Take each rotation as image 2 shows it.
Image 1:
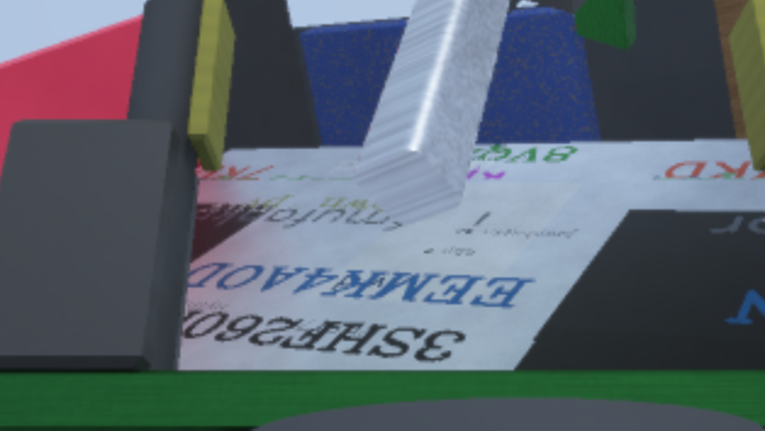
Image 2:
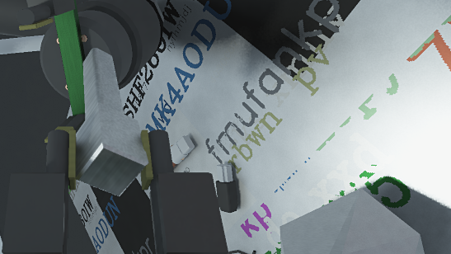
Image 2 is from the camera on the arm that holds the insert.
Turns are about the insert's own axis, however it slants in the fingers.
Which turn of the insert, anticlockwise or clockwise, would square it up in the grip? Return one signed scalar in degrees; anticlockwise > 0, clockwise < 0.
29.4
